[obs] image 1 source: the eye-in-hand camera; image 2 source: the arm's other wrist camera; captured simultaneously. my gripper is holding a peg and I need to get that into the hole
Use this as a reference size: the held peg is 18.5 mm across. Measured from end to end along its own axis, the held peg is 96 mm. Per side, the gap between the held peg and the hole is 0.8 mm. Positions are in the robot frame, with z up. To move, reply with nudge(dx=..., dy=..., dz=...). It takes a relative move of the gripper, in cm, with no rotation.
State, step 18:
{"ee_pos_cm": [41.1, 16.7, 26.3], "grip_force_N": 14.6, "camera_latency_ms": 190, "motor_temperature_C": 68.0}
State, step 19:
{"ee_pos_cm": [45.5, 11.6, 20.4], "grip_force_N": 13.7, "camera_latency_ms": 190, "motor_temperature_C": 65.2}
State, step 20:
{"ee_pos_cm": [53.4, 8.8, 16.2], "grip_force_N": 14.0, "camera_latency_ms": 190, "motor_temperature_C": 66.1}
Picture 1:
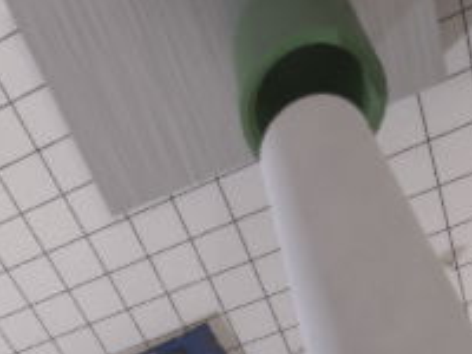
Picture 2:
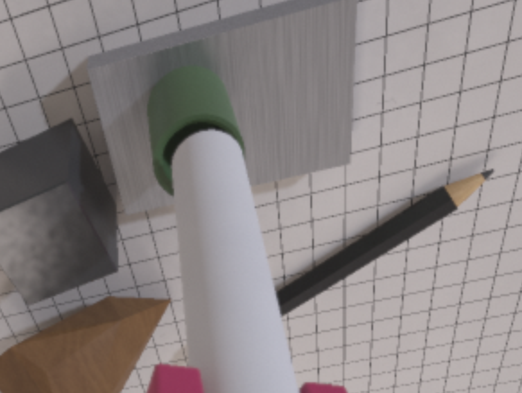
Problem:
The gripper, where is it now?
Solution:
[53.4, 8.8, 16.2]
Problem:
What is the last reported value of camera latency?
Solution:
190 ms
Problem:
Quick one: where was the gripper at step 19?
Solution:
[45.5, 11.6, 20.4]
